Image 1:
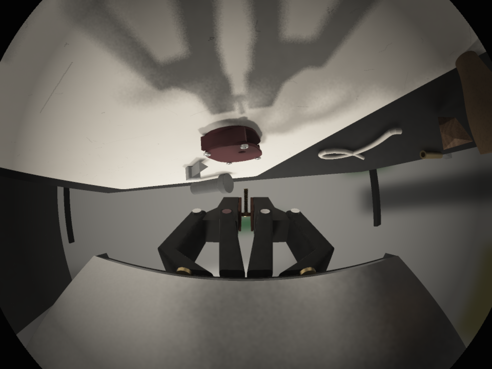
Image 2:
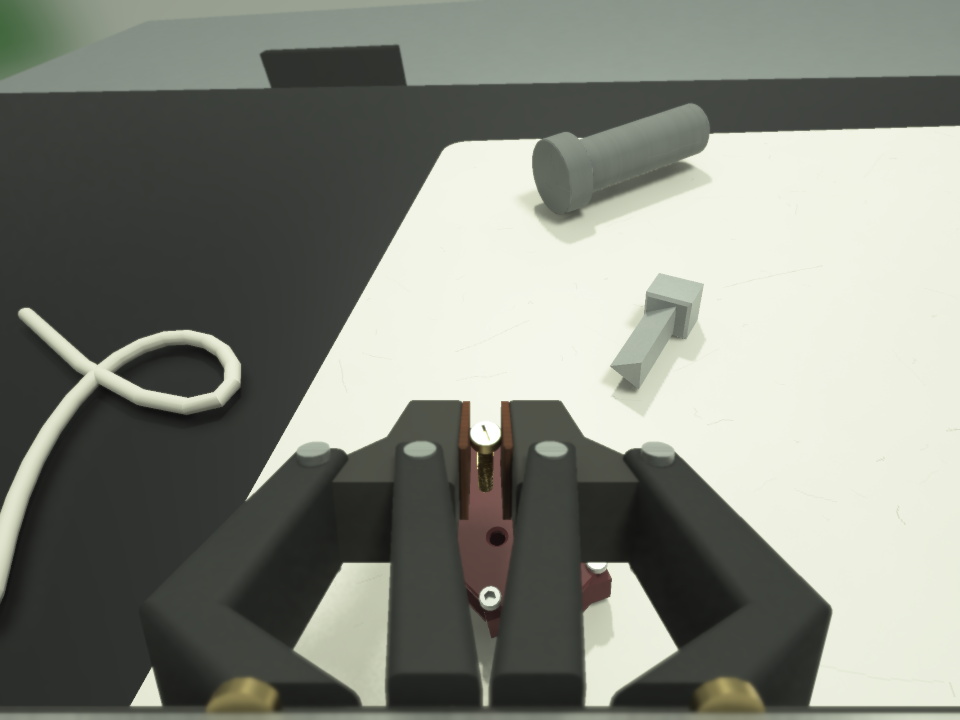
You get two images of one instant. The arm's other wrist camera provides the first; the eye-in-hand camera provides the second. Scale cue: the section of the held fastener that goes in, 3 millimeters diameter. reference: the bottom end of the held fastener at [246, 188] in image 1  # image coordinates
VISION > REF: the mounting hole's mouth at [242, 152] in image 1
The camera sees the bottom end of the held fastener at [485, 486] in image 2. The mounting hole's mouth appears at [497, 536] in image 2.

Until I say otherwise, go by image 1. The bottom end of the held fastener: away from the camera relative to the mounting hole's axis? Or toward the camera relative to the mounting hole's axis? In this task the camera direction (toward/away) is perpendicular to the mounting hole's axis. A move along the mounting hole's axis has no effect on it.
toward
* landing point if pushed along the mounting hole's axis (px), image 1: [241, 151]
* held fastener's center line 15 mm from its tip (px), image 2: [485, 439]
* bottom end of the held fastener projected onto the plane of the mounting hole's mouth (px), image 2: [497, 548]
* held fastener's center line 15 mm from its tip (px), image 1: [246, 213]
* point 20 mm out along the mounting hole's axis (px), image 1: [245, 182]
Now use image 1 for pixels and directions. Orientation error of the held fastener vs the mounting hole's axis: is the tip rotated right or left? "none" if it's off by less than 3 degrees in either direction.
right
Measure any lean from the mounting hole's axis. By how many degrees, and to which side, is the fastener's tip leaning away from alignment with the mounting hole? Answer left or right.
6 degrees, right
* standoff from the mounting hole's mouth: 0.024 m
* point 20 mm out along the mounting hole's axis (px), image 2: [487, 485]
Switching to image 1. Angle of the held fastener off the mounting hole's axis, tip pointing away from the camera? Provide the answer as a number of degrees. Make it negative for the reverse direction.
2
